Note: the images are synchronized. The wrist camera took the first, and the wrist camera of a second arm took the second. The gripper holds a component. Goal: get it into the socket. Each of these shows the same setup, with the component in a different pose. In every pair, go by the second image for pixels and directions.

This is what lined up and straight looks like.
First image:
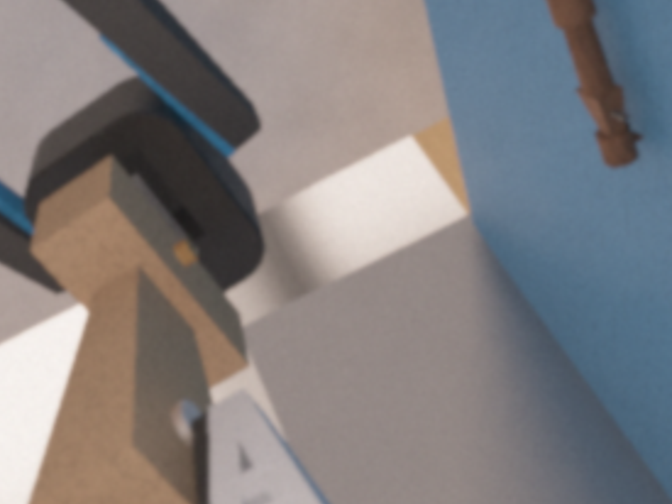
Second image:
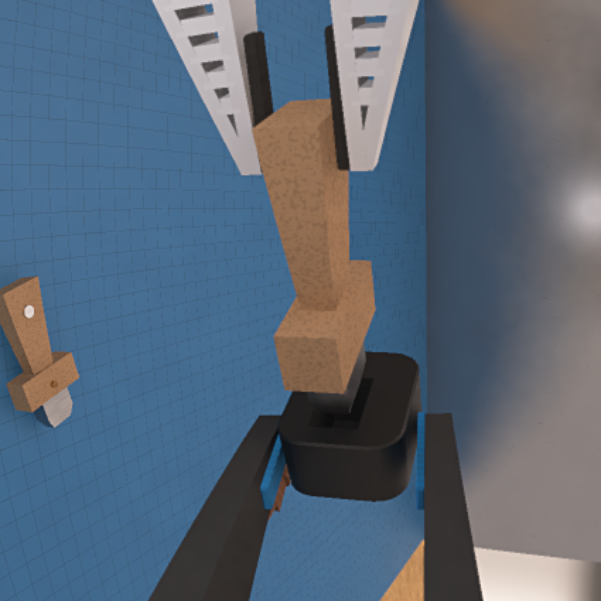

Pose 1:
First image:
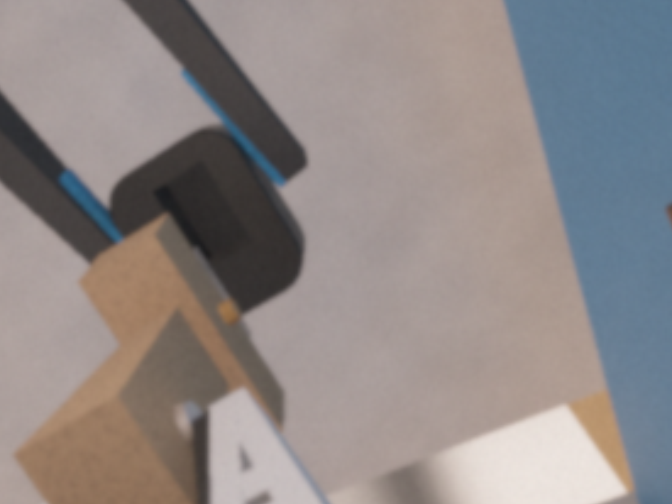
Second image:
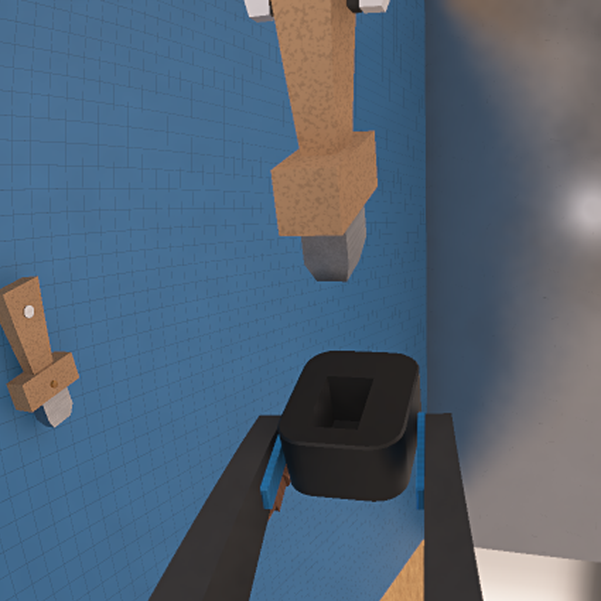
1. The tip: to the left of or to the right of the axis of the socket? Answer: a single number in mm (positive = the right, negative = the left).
3.3

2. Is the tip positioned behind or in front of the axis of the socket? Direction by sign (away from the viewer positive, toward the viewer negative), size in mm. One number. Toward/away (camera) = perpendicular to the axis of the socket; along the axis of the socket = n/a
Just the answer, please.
7.9

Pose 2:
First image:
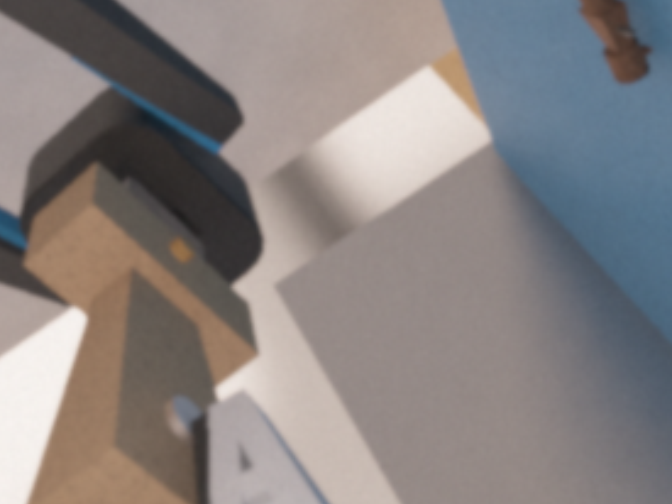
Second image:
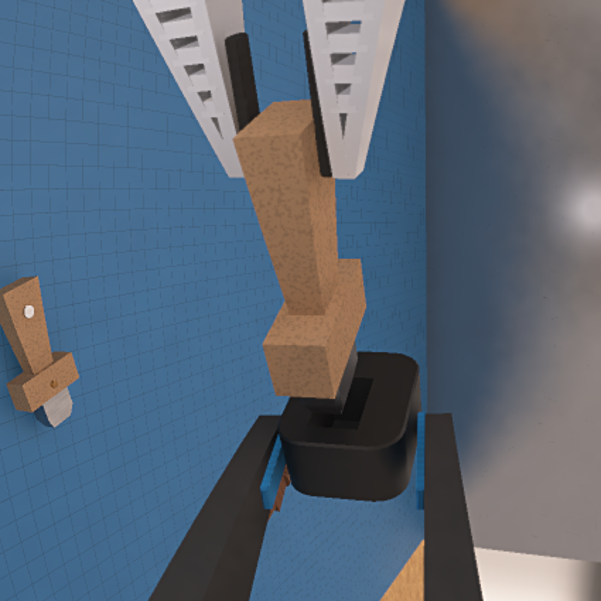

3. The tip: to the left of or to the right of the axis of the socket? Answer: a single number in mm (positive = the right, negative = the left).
-1.7

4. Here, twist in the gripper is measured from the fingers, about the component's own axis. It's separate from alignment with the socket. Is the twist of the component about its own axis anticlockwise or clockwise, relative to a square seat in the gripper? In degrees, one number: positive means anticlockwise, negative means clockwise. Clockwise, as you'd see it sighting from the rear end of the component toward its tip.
8

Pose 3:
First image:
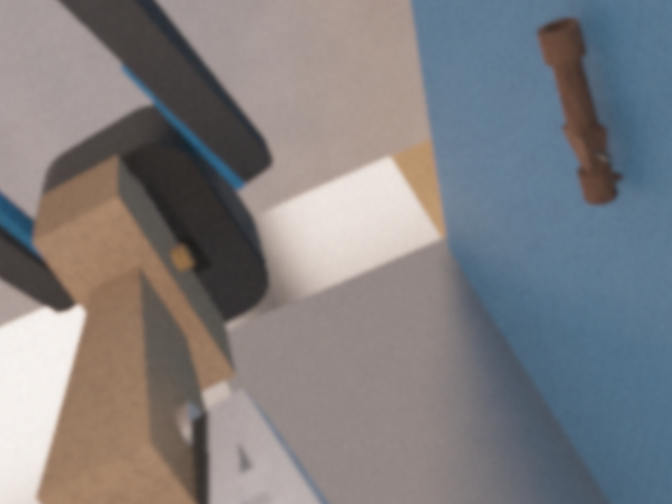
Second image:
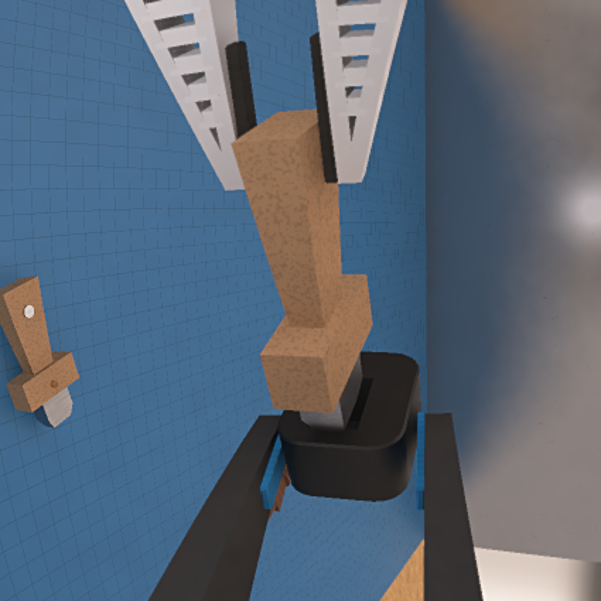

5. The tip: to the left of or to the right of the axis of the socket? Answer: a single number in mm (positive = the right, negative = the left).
-1.6

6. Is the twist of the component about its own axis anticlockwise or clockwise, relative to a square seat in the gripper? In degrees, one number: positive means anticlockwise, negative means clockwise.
-6

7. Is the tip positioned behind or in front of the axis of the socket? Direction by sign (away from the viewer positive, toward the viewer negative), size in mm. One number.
-4.9

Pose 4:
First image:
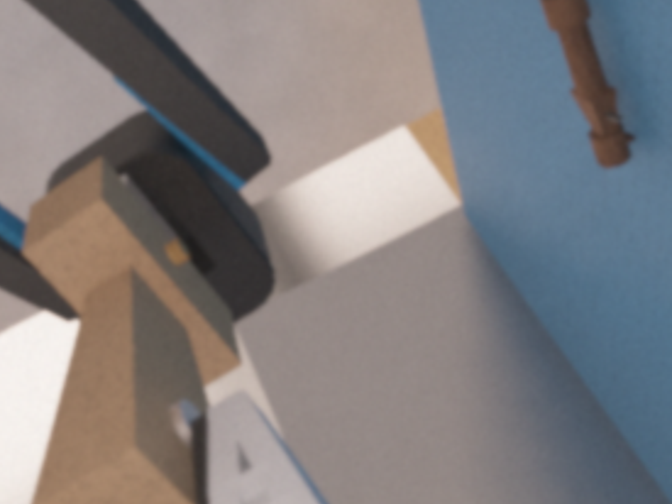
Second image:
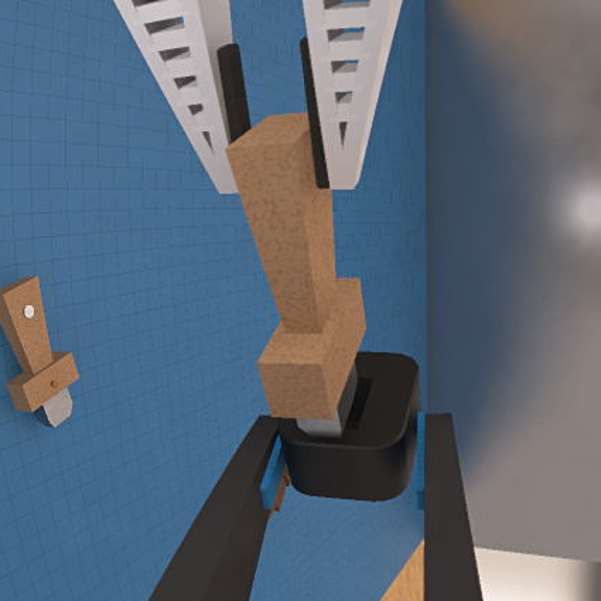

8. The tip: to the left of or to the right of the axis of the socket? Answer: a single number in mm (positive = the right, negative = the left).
-2.7

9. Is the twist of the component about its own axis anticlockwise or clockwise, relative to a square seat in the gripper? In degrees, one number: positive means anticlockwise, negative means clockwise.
0

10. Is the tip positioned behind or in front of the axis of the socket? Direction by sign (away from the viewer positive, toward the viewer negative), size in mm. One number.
-6.5

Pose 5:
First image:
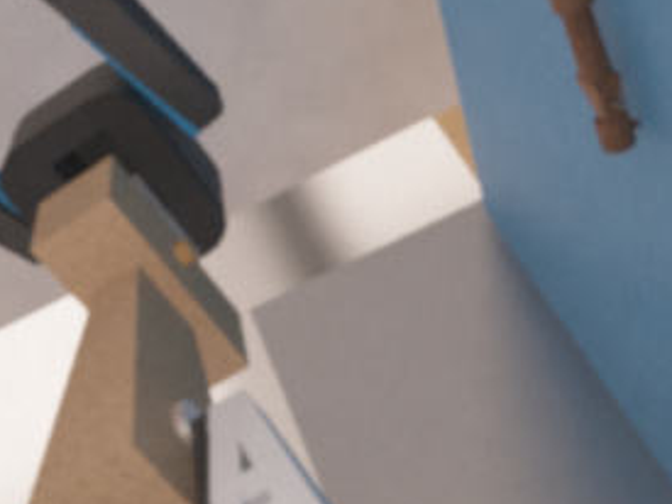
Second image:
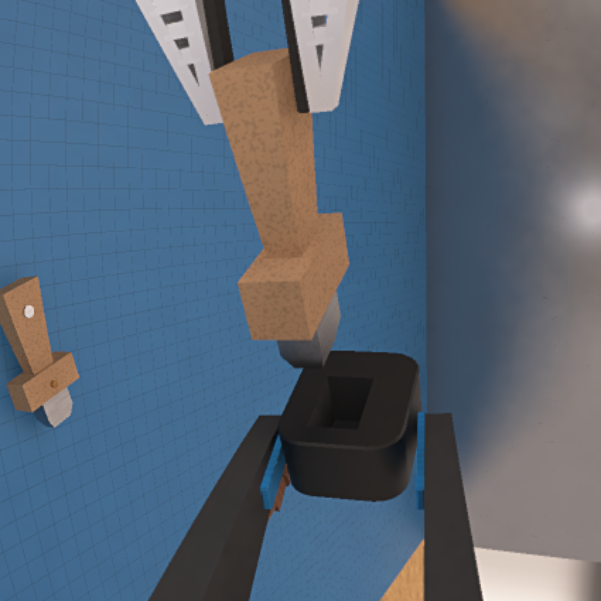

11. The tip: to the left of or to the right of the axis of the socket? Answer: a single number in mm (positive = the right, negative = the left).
-4.2

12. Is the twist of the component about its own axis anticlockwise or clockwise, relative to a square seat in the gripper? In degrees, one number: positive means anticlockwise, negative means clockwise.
0

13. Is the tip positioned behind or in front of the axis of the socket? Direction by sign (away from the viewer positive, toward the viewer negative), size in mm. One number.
4.0
